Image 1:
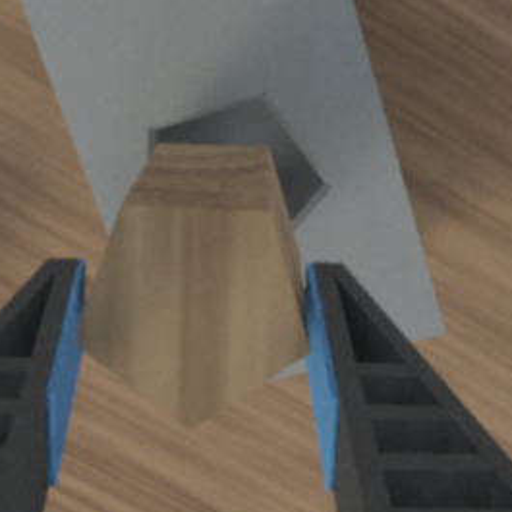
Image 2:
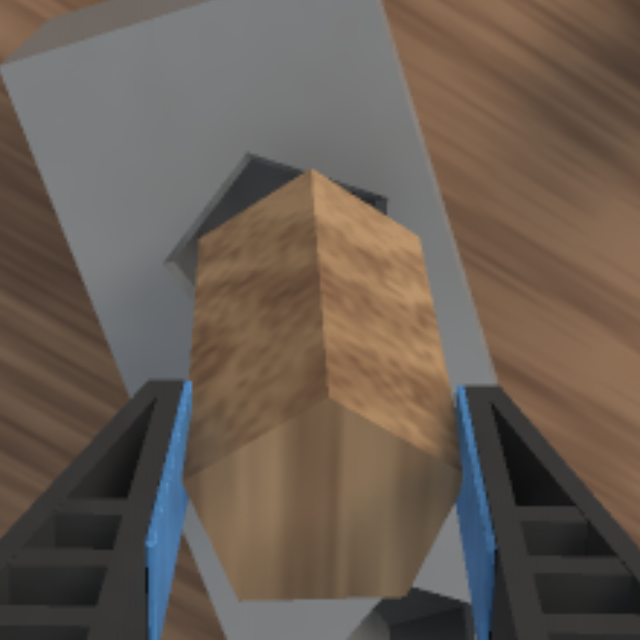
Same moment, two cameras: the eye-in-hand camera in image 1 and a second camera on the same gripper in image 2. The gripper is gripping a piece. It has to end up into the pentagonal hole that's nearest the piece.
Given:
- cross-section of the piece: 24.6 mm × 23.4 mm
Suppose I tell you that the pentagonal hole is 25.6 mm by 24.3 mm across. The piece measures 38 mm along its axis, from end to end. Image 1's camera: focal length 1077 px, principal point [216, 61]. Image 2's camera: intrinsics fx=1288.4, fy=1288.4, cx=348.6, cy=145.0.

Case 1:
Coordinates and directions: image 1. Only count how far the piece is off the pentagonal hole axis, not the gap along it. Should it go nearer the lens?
Yes
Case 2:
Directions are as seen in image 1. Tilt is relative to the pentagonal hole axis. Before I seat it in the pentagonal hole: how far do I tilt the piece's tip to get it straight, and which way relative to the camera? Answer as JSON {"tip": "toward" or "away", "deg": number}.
{"tip": "toward", "deg": 12}
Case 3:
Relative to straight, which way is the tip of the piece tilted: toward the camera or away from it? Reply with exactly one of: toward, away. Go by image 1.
away
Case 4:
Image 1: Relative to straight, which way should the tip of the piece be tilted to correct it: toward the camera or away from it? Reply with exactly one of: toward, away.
toward
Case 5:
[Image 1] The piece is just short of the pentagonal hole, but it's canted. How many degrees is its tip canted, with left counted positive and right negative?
-3°
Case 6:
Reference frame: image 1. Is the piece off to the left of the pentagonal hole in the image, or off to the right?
It's off to the left.
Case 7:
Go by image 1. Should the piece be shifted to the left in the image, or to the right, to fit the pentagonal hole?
It should be shifted to the right.
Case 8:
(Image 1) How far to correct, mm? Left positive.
-3.0 mm
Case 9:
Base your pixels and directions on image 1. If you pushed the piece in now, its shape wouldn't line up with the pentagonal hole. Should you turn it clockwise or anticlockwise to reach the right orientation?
Turn it anticlockwise.
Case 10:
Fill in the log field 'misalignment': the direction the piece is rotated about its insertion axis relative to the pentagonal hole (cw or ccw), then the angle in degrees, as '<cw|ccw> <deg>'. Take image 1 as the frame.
cw 19
